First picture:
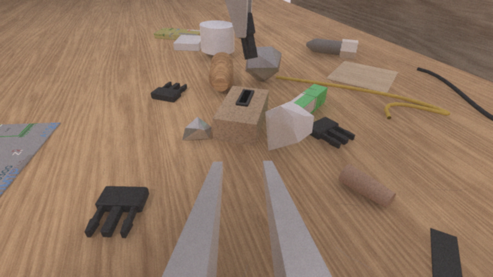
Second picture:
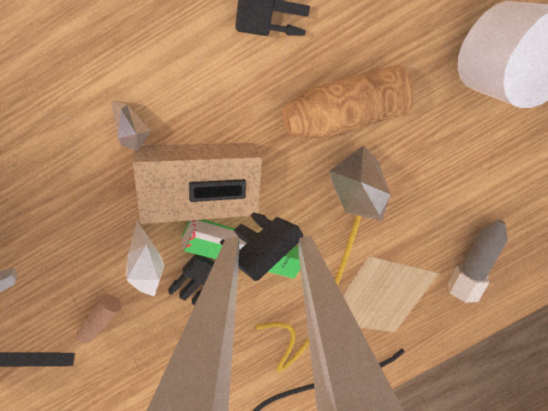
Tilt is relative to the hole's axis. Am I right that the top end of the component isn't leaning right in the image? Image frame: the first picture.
Yes
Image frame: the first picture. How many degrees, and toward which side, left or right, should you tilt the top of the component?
13 degrees, right
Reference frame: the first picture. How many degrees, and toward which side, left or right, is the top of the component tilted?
13 degrees, left
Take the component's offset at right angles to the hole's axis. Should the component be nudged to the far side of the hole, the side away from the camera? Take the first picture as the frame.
No
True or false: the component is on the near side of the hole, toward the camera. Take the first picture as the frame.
False
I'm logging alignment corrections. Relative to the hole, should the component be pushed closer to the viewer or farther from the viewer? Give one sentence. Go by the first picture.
It should be pushed closer to the viewer.
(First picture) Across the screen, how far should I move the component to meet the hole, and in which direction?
4.8 mm to the left
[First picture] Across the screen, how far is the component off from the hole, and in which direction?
4.8 mm to the right
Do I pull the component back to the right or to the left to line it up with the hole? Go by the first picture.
left
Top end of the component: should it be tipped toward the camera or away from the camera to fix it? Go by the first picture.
toward
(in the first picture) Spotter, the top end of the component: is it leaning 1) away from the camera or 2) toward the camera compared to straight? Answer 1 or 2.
1
